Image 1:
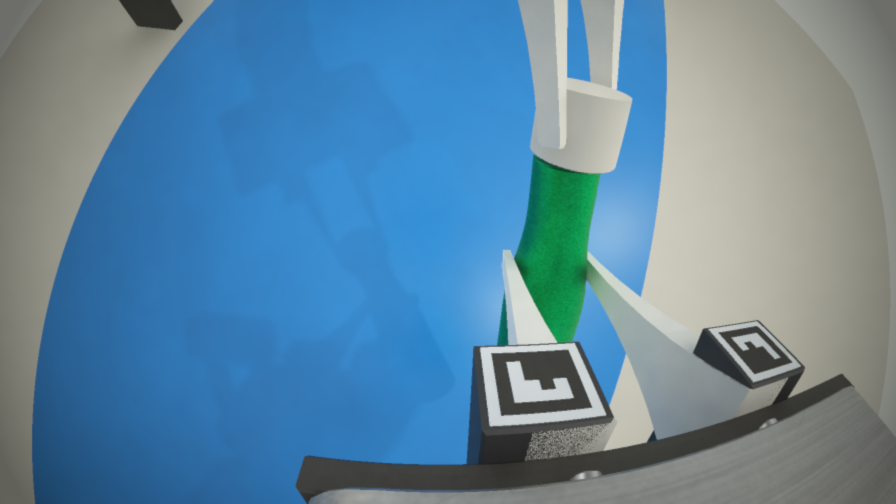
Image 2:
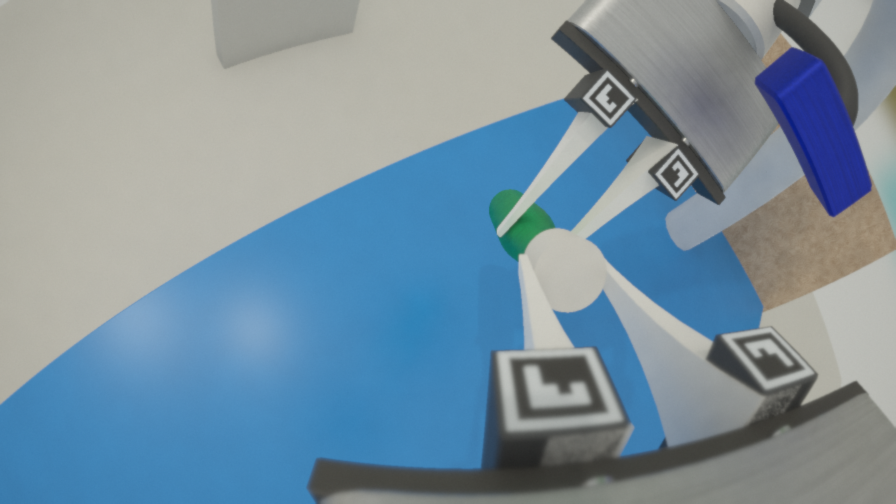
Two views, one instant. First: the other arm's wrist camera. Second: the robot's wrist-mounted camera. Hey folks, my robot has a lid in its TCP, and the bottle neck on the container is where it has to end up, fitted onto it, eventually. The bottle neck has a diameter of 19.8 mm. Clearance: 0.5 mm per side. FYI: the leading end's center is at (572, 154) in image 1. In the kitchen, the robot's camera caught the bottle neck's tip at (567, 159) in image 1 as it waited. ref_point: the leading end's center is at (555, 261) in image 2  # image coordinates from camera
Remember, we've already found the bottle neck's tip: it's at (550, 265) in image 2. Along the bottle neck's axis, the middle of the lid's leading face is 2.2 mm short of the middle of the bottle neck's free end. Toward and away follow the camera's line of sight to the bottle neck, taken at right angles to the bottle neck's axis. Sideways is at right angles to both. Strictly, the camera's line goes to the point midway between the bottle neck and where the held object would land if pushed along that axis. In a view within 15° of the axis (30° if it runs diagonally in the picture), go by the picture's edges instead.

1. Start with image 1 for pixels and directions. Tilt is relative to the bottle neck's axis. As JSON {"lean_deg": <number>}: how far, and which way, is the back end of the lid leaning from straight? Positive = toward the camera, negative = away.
{"lean_deg": 2.7}

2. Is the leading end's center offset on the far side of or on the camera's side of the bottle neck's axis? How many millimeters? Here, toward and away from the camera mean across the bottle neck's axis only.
Camera's side, 2 mm

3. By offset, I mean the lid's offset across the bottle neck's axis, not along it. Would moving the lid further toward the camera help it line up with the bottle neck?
No

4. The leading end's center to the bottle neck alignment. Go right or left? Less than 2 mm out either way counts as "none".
none

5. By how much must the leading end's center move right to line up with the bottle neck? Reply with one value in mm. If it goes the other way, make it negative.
-1

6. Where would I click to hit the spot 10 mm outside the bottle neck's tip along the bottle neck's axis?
(572, 125)

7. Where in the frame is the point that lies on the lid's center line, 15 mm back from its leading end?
(583, 102)

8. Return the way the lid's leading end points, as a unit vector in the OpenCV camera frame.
[-0.05, 0.80, 0.60]

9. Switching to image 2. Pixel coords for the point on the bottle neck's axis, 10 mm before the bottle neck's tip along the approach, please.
(557, 274)

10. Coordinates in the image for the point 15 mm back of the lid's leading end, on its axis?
(567, 272)

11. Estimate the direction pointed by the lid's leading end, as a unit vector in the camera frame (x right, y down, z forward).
[0.03, -0.20, 0.98]

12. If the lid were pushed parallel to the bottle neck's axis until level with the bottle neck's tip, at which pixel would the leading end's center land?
(554, 259)

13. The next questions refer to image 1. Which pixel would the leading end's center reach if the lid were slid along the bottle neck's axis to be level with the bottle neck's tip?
(571, 162)
